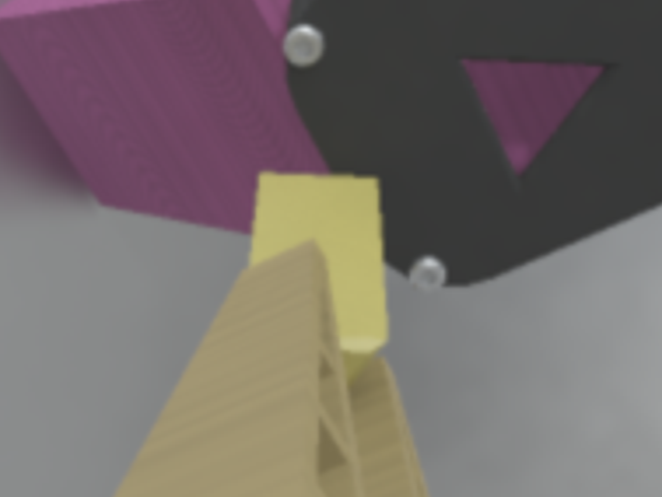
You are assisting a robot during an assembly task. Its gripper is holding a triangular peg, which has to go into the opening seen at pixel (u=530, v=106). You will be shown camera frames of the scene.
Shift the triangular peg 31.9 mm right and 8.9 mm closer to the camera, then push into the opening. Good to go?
Yes. It's already straight, so go ahead.
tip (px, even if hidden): (317,202)
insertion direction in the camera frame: [0.02, -0.48, 0.88]
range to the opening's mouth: 17.8 cm
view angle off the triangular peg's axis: 27°
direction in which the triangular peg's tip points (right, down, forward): [0.02, -0.51, 0.86]
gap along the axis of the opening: 0.4 mm
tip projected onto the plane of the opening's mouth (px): (317,201)
